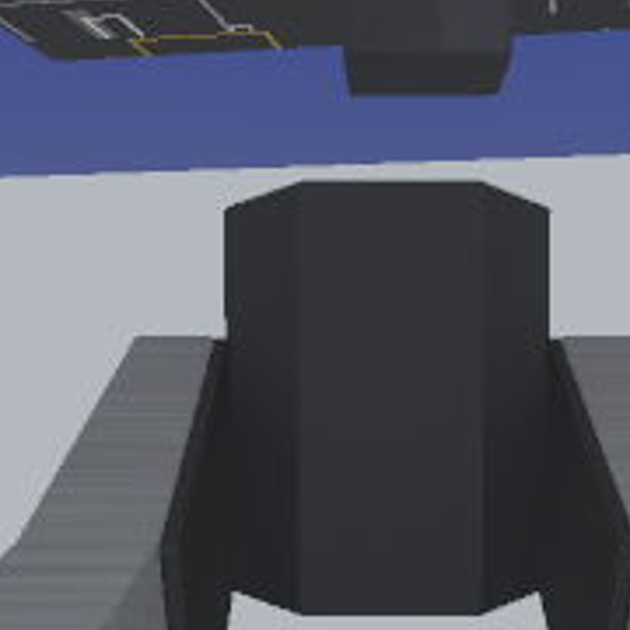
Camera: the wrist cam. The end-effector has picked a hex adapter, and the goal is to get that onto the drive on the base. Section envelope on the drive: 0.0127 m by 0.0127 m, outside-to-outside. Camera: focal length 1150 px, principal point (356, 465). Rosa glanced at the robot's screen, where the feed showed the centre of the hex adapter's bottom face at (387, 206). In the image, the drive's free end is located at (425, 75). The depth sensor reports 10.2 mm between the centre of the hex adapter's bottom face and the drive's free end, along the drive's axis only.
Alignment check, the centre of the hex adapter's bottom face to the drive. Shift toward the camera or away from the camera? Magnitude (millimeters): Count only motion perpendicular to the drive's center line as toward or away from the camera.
Toward, 1 mm

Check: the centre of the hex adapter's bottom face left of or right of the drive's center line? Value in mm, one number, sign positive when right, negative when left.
-3

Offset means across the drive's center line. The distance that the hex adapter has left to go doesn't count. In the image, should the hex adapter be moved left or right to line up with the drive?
Right
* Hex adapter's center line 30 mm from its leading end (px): (386, 572)
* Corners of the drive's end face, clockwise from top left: (342, 52), (513, 51), (497, 95), (348, 96)
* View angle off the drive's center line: 75 degrees
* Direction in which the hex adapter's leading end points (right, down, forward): [0.00, -1.00, -0.06]
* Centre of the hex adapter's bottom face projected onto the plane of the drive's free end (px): (387, 79)
